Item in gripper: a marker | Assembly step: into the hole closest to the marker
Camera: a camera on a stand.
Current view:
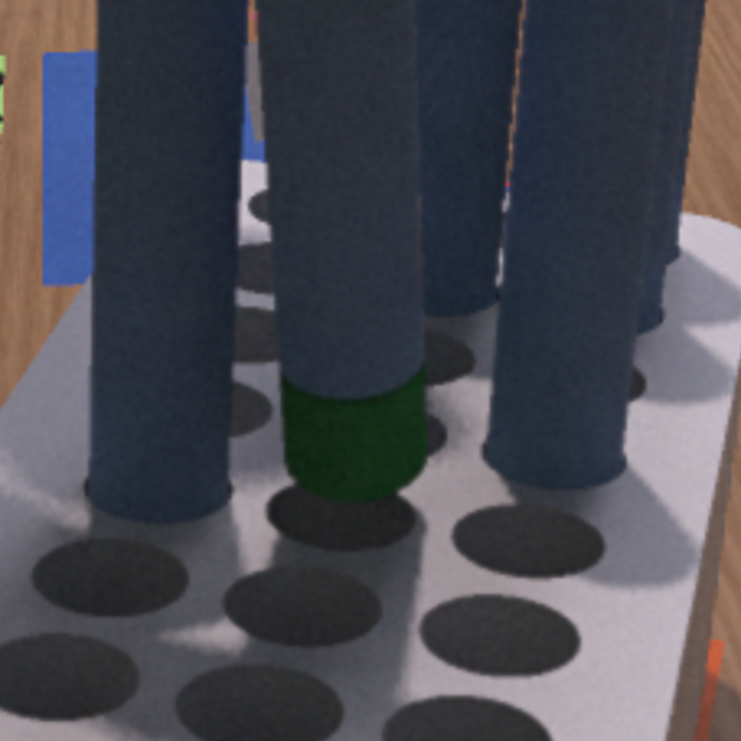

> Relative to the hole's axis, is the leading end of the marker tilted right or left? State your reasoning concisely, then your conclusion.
Leading end at (356, 465)
50 mm back along its center line: (336, 49)
If it were straight, that would be at (385, 14)
The difference has a component of 45.6 px left
At about 10.33 px/mm, that's 45.6 / 10.33 = 4.4 mm
Its tail end leans asin(4.4 / 50) = 5° that way, so its leading end points right
Answer: right

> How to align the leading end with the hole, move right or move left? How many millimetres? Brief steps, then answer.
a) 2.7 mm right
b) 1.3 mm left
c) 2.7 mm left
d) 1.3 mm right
Leading end at (356, 465), hole at (341, 513)
Gap along the axis ≈ 5.6 mm
Pushed straight in, it lands at (353, 511)
Its miss has a component of 12.0 px right
Scale that way ≈ 9.4 px/mm
Offset = 12.0 / 9.4 = 1.3 mm
Answer: b

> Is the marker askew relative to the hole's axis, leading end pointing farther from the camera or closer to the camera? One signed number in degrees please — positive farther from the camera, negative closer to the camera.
10
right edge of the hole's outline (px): (416, 518)
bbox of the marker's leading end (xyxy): [294, 428, 418, 503]
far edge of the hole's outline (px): (343, 478)
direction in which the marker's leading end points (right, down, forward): [0.07, 0.79, 0.61]
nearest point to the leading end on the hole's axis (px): (343, 467)
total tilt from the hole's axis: 11°
